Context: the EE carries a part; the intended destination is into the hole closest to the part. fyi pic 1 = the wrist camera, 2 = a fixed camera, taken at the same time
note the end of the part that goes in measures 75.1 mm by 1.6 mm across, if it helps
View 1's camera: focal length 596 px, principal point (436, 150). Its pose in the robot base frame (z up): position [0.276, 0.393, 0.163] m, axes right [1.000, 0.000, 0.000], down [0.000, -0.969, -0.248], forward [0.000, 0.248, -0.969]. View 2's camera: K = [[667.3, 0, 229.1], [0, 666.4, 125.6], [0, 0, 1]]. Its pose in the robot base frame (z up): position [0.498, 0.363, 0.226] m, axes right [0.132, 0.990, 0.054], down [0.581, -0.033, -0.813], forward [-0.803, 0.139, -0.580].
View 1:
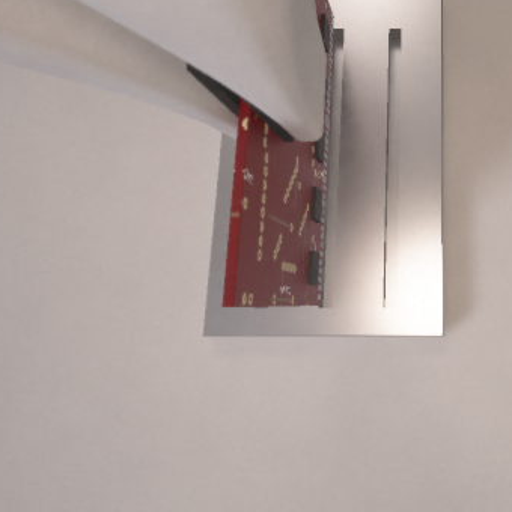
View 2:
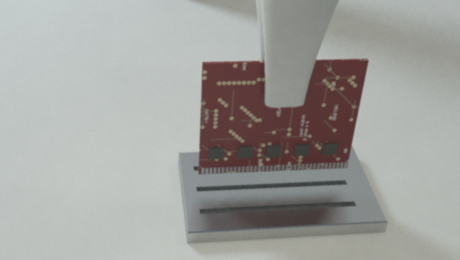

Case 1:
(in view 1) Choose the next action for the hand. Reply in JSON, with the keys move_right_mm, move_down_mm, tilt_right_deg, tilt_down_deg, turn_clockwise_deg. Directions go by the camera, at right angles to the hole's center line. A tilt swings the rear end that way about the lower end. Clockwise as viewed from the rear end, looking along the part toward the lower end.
{"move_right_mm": 0.3, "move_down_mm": -0.4, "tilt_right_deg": 0, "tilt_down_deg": 0, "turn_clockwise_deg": 0}
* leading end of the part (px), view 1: (324, 152)
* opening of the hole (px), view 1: (332, 159)
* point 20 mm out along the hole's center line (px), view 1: (317, 140)
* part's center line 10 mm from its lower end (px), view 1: (316, 141)
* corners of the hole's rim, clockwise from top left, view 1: (331, 28), (344, 28), (332, 308), (318, 308)
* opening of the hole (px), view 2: (272, 185)
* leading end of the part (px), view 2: (273, 170)
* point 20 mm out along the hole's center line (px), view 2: (276, 154)
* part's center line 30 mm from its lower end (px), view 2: (279, 121)
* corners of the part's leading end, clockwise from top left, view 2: (201, 172), (343, 166), (344, 168), (201, 174)
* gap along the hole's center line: 9.7 mm
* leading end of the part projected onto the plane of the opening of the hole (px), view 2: (271, 185)
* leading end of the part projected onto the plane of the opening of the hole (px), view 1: (331, 161)
